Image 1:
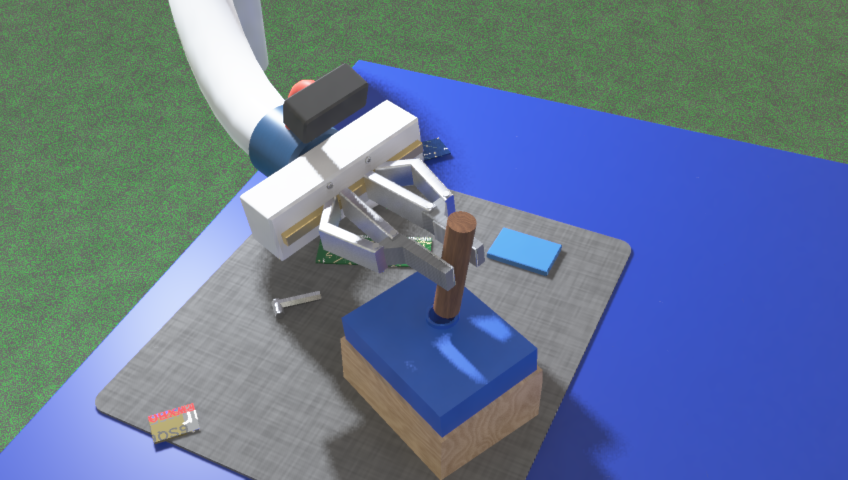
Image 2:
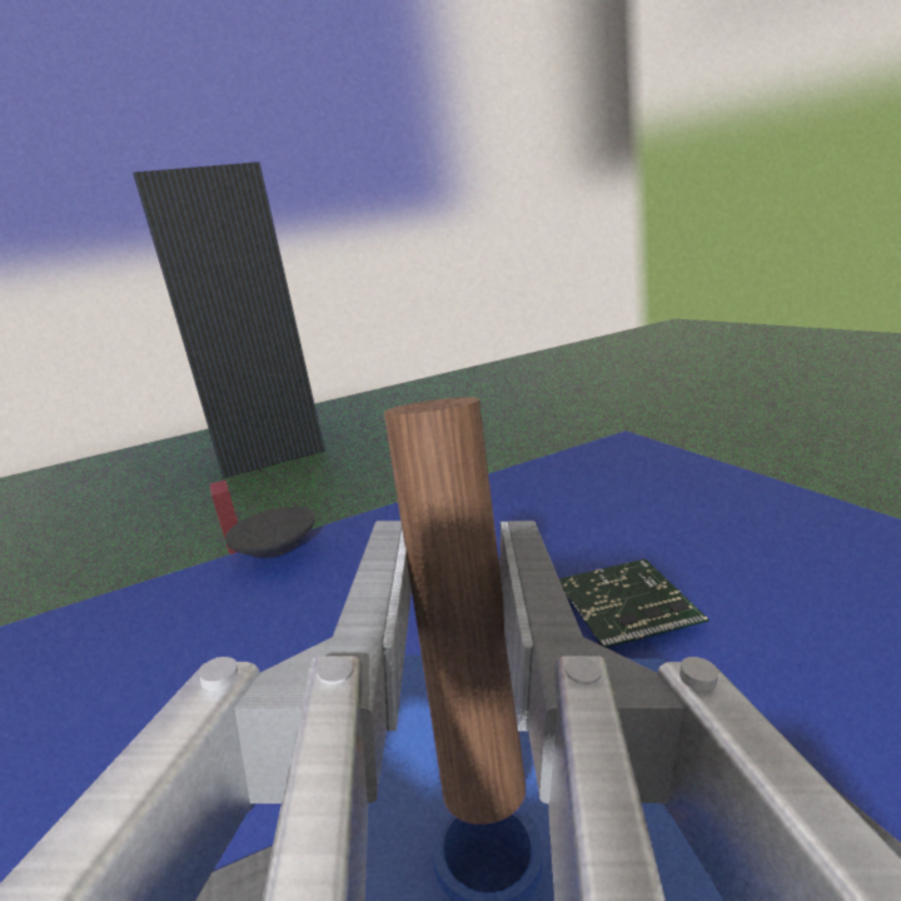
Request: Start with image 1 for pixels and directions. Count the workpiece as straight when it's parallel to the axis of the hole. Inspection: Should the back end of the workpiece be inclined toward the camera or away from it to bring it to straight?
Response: The back end should be inclined 4° away from the camera.
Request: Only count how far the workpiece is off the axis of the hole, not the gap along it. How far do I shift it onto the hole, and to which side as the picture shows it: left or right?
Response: 3.4 mm to the left
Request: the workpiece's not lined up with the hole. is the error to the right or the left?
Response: to the right
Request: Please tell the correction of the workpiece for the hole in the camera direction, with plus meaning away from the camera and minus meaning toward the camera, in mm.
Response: +3.9 mm
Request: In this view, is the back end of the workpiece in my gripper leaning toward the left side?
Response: No
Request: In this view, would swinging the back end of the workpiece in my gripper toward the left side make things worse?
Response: No
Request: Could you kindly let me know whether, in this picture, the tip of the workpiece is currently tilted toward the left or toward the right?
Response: The tip is tilted toward the left.
